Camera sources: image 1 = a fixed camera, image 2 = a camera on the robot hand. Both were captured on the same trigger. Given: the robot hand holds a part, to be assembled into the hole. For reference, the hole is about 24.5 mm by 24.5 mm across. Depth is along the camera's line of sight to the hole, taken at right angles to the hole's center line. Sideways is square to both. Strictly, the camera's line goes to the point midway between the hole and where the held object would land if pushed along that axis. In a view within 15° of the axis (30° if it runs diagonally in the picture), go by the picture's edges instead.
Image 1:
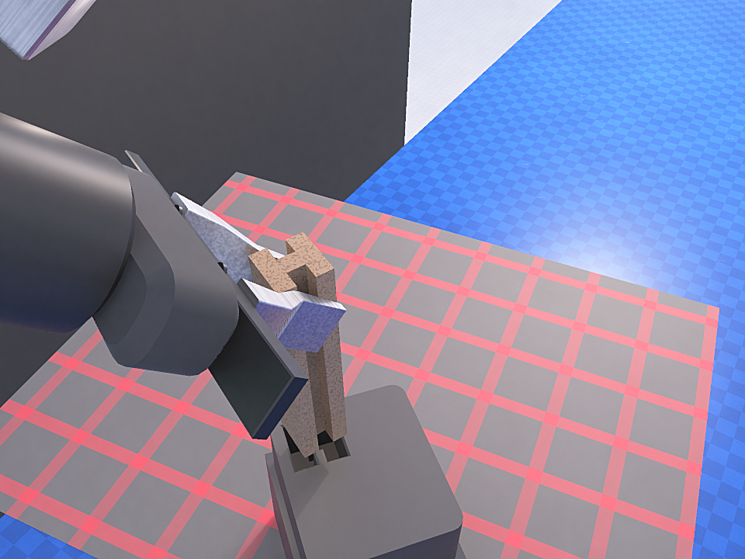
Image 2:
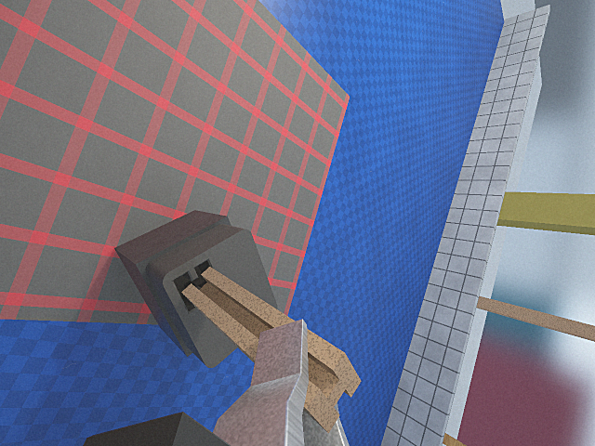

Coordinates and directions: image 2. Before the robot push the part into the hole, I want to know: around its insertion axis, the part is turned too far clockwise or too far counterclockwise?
Too far counterclockwise
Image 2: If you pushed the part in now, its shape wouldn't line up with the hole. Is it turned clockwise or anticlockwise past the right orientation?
It's turned anticlockwise past it.
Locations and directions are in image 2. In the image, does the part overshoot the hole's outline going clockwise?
No.
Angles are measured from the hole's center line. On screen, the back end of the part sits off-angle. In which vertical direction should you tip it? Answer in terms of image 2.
Up
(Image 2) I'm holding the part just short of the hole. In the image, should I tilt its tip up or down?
Down
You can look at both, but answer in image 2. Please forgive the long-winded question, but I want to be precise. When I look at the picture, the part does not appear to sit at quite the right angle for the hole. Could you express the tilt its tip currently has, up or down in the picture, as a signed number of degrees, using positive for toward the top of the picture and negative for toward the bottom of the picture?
+4°
